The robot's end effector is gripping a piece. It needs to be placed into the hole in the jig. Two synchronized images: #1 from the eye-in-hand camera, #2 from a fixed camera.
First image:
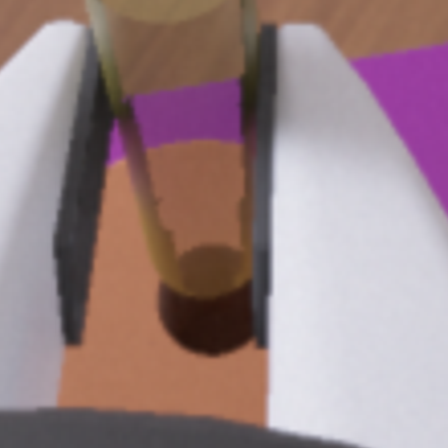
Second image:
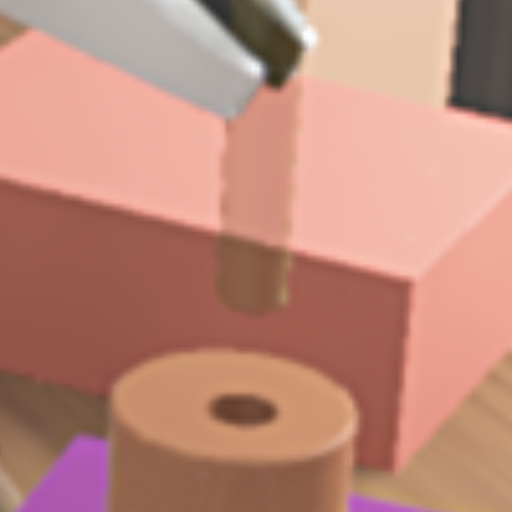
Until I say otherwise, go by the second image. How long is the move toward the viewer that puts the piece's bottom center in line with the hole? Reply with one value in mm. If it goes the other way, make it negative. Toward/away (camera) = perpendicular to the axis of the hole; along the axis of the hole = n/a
0
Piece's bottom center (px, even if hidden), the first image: (206, 240)
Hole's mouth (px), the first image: (213, 299)
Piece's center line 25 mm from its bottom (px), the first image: (196, 166)
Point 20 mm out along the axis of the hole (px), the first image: (206, 253)
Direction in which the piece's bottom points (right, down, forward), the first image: [0.01, 0.49, 0.87]
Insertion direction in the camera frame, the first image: [0.01, 0.49, 0.87]
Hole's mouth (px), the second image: (242, 410)
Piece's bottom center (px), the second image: (250, 300)
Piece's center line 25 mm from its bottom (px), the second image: (258, 183)
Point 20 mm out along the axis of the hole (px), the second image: (248, 320)
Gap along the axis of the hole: 24 mm
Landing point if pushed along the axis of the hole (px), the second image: (242, 410)
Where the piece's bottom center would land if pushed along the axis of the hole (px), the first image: (214, 298)
